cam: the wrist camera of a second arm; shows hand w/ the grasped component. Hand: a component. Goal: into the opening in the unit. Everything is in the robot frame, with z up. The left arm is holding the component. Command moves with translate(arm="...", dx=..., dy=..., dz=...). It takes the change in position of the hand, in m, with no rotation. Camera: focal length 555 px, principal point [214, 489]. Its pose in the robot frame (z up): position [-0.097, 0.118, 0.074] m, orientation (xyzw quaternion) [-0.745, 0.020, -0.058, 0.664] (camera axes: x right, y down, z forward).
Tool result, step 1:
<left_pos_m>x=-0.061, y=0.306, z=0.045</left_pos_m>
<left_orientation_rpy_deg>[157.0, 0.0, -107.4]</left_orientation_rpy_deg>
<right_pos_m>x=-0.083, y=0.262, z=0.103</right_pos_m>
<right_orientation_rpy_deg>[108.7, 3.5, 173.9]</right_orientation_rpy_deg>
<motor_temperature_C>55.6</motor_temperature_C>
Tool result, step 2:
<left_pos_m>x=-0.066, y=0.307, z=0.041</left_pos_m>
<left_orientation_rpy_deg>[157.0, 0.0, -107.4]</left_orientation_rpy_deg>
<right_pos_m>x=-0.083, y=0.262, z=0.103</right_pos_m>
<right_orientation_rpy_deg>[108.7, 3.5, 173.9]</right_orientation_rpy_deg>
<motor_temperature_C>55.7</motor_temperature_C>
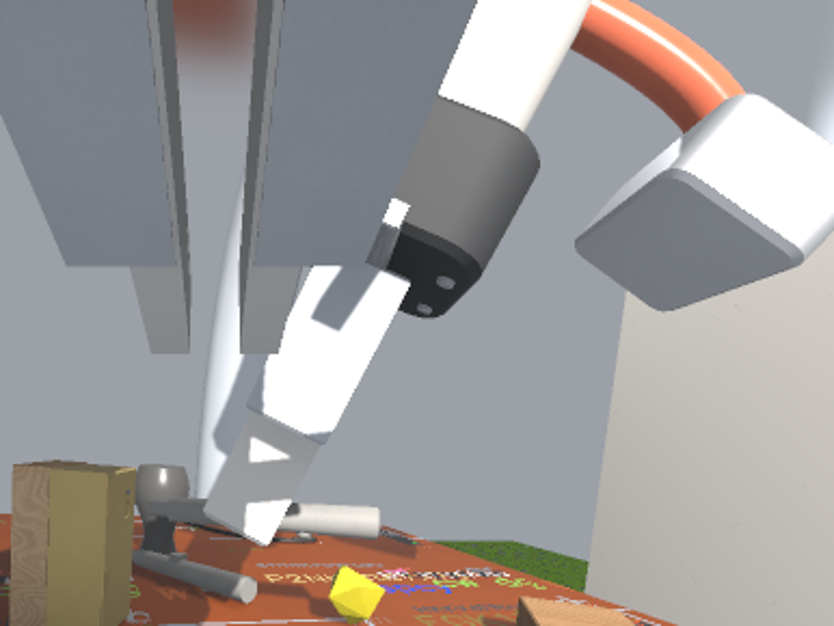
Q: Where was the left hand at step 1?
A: x=-0.061, y=0.306, z=0.045

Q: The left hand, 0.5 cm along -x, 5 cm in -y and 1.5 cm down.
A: translate(arm="left", dx=-0.005, dy=-0.050, dz=-0.015)
